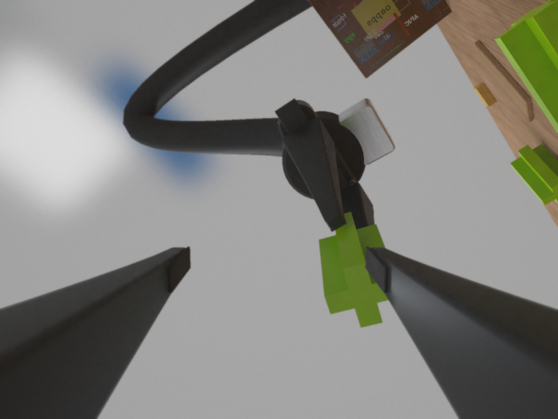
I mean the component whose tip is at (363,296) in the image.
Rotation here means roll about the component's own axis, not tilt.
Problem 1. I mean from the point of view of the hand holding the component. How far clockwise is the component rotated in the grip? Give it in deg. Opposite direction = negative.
-15

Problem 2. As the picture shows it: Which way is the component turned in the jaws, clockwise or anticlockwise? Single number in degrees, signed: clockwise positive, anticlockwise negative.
+15

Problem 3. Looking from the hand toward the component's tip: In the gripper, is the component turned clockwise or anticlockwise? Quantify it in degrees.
15° anticlockwise

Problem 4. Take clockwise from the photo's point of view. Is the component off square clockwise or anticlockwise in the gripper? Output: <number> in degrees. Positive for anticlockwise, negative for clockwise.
-15
